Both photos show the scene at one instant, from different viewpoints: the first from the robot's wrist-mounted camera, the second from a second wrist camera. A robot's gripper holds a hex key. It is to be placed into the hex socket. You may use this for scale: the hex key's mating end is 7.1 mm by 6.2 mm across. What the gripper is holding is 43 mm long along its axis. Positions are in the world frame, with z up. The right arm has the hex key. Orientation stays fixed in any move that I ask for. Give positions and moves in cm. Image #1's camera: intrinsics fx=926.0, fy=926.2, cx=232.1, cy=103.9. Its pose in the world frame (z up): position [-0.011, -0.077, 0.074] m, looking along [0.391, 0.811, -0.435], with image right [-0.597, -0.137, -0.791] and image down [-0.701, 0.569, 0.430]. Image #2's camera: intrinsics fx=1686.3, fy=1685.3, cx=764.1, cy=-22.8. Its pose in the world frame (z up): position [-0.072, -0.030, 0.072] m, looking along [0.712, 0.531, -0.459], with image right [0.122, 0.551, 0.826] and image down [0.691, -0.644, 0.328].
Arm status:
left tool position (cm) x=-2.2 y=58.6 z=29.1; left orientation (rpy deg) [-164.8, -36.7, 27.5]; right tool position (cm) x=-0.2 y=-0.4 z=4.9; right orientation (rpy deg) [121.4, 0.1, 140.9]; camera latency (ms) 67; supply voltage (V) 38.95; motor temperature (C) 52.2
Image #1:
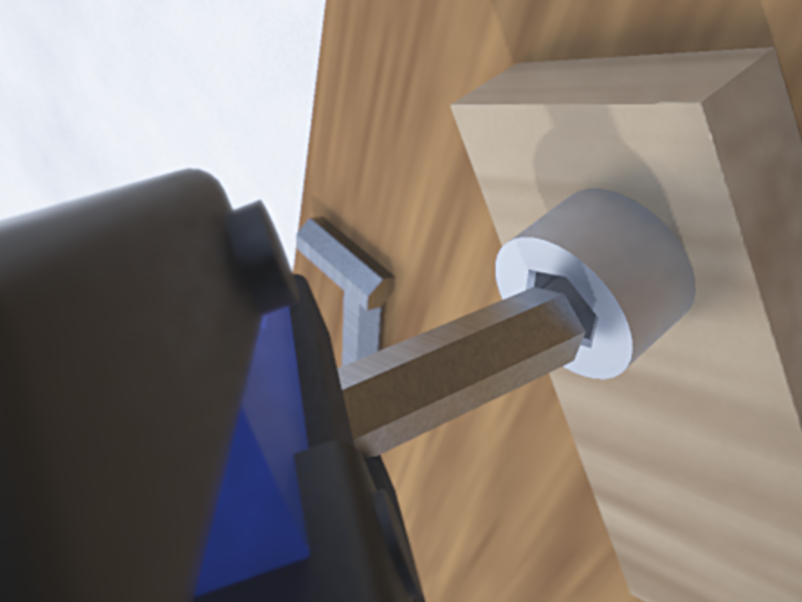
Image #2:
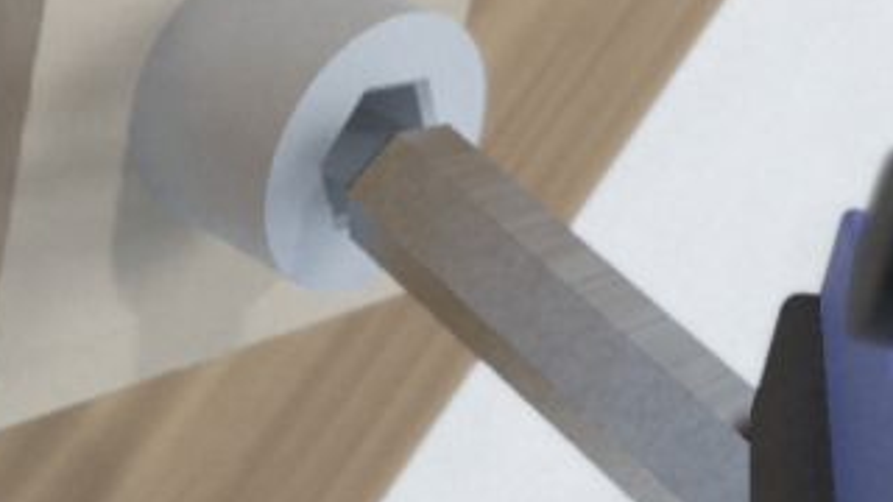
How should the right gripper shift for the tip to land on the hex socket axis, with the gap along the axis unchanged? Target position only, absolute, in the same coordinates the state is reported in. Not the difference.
x=-0.1 y=-0.3 z=4.9
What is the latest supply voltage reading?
38.95 V
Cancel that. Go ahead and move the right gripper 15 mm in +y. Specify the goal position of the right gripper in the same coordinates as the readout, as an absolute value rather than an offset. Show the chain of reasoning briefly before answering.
Now at x=-0.2 y=-0.4 z=4.9
Move by x=0.0 y=1.5 z=0.0
x: -0.2 + 0.0 = -0.2
y: -0.4 + 1.5 = 1.1
z: 4.9 + 0.0 = 4.9
Final answer: x=-0.2 y=1.1 z=4.9
